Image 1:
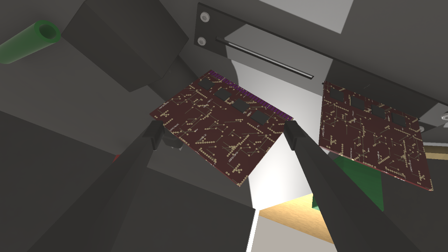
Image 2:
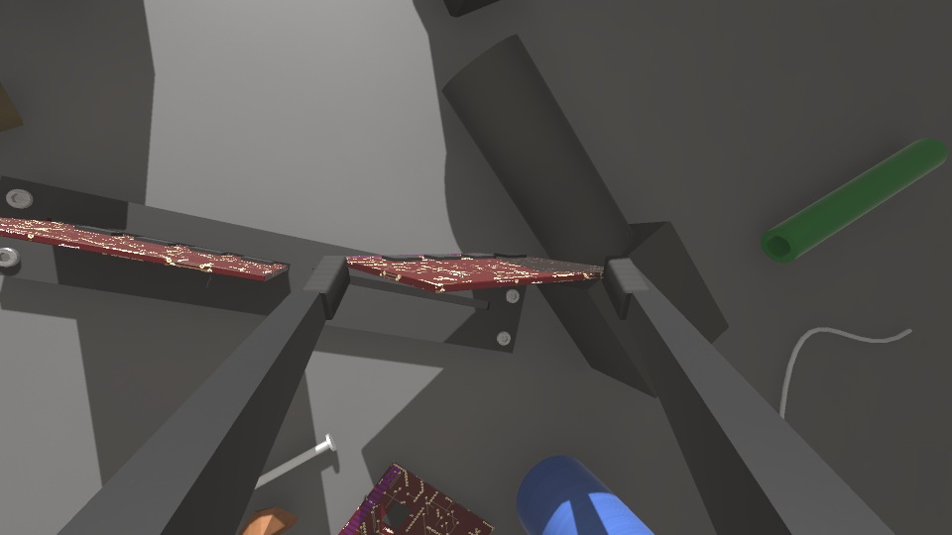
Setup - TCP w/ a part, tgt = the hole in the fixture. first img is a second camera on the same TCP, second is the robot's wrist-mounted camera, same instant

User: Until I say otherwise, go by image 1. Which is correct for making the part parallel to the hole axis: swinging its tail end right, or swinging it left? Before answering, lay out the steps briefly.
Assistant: Leading end at (248, 92)
50 mm back along its center line: (194, 142)
If it were straight, that would be at (225, 161)
The difference has a component of 35.0 px left
At about 1.88 px/mm, that's 35.0 / 1.88 = 18.6 mm
Its tail end leans asin(18.6 / 50) = 22° that way, so its leading end points right
Answer: right
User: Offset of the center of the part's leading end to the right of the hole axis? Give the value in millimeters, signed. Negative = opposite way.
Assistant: -2.6
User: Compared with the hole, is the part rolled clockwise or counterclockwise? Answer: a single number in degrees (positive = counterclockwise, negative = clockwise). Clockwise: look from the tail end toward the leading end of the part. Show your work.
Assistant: Across its leading end, its midline runs from (212, 71) to (291, 117)
Matched to the hole, that would run from (213, 63) to (287, 123)
So it's rolled about 12° counterclockwise
Answer: +12
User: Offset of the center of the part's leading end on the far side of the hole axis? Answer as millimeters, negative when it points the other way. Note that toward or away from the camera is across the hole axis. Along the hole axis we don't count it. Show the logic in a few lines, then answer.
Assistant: Leading end at (248, 92), hole at (264, 58)
Gap along the axis ≈ 19.3 mm
Pushed straight in, it lands at (255, 72)
Its miss has a component of 16.1 px to the far side
Scale that way ≈ 1.19 px/mm
Offset = 16.1 / 1.19 = 13.5 mm
Answer: +13.5
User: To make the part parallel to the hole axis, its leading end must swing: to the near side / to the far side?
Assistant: near side
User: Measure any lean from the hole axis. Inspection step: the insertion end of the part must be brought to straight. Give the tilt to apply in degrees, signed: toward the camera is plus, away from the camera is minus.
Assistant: 3°
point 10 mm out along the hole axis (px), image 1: (261, 68)
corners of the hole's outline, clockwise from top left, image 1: (216, 36), (314, 76), (311, 79), (215, 40)
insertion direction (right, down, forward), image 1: [0.31, -0.81, 0.51]
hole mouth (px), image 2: (406, 290)
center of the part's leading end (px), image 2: (427, 256)
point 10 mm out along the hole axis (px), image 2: (410, 293)
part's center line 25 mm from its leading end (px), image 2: (474, 265)
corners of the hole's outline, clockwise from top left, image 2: (312, 268), (490, 301), (488, 310), (310, 277)
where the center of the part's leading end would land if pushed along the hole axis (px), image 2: (416, 255)
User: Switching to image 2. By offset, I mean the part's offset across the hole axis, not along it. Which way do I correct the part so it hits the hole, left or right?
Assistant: left
